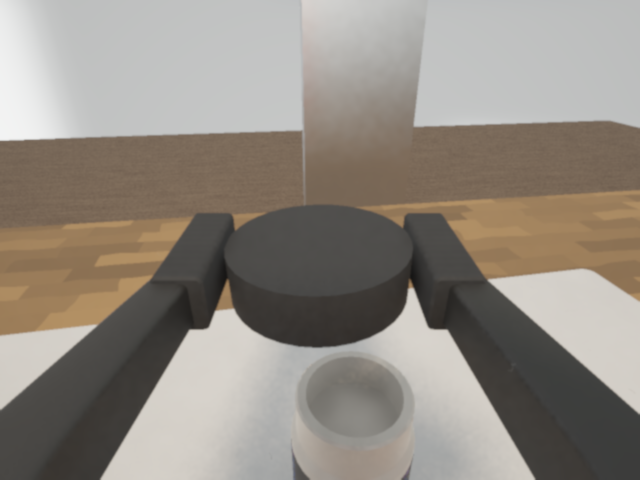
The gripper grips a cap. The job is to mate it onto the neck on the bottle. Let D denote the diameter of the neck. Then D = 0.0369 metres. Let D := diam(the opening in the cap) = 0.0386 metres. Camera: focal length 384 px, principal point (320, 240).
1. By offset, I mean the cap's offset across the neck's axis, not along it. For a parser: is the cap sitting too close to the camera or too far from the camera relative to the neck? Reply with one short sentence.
It is too close to the camera.
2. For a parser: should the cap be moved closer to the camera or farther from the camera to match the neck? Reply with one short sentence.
It should be moved farther from the camera.
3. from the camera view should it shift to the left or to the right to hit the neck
to the right
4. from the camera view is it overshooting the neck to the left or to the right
to the left
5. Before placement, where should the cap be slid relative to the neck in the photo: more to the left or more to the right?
It should be slid more to the right.
